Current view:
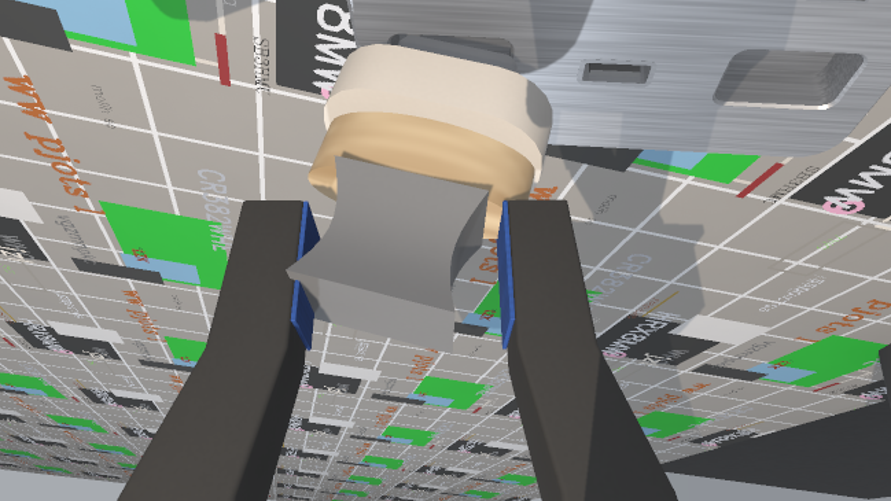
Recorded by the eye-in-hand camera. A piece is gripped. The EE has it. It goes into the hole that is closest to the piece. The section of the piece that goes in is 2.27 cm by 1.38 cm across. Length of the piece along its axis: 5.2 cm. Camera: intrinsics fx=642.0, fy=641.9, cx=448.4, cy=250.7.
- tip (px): [458, 70]
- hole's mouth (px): [450, 65]
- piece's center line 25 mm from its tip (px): [422, 174]
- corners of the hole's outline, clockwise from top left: [388, 35], [512, 40], [507, 93], [395, 87]
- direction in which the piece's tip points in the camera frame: [0.25, -0.86, 0.45]
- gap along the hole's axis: 2.0 mm
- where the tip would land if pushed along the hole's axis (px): [459, 62]
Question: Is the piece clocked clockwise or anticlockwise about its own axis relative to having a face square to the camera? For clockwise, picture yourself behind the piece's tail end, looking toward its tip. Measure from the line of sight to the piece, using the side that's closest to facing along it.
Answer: anticlockwise
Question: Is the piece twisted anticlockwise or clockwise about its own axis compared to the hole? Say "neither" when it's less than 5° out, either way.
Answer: neither
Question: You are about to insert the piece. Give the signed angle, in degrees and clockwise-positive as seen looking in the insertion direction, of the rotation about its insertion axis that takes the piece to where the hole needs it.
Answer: -2°
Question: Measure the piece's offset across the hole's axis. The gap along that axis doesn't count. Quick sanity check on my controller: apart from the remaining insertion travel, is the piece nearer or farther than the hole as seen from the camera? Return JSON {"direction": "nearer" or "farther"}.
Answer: {"direction": "nearer"}
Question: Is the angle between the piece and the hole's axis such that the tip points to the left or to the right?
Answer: right
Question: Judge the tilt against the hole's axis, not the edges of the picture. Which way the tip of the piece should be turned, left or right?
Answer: It should be turned to the left.
